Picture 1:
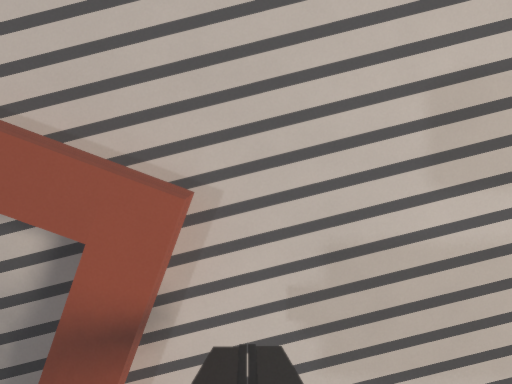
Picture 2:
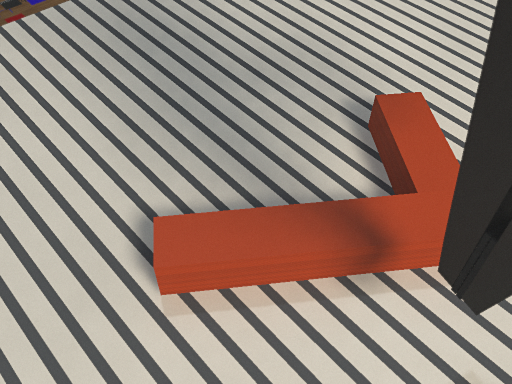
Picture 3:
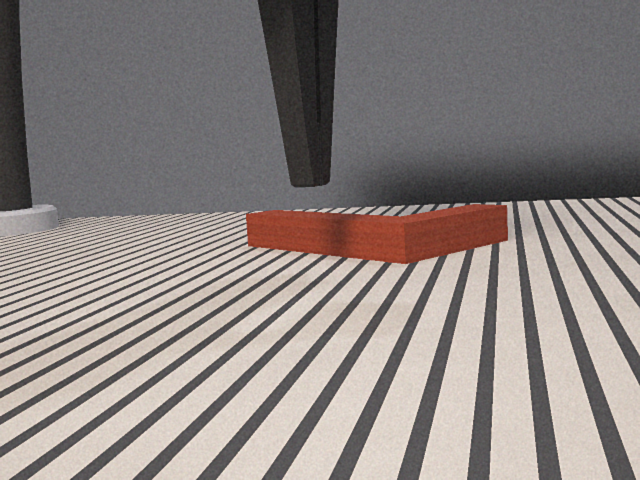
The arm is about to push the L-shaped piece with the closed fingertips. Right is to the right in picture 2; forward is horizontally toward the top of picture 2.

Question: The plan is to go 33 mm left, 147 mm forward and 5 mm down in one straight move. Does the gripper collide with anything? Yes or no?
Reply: No
